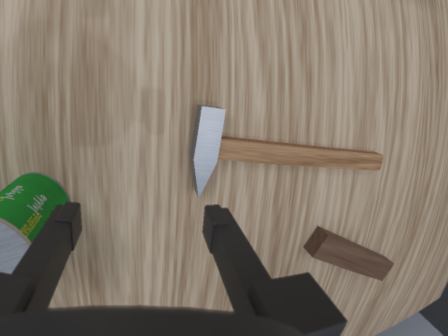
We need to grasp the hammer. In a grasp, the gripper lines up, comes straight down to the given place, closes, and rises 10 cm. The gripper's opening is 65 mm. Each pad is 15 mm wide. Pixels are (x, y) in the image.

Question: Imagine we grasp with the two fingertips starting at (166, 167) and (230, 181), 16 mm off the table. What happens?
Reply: It's held firmly, and lifts cleanly.
